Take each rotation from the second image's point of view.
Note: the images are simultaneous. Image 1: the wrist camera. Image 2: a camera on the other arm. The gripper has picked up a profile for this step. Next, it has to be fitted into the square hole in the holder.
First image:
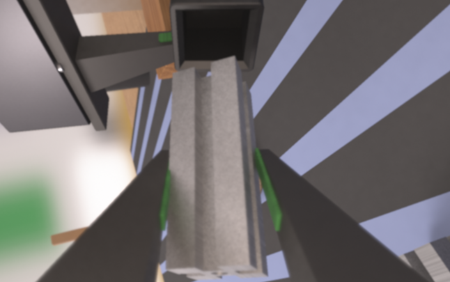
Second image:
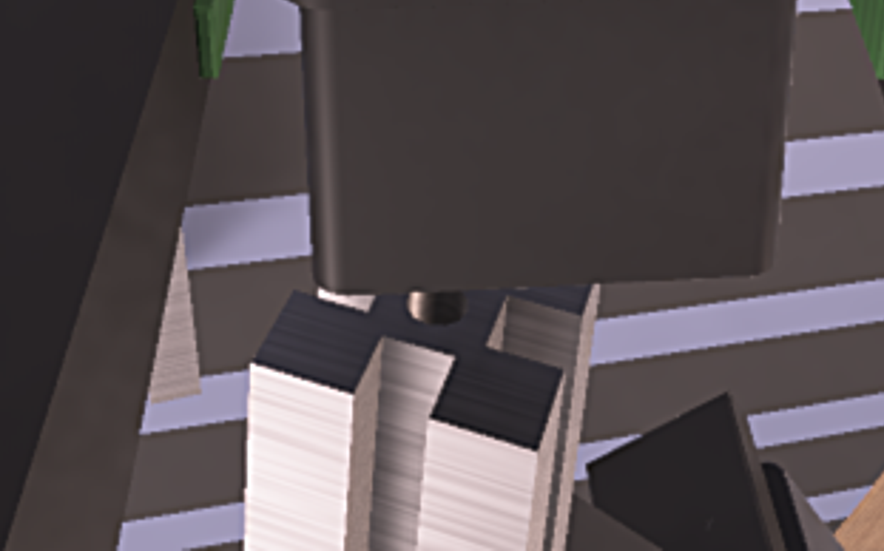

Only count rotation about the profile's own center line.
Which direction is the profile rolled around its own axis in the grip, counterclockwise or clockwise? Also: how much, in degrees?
Clockwise, 21 degrees
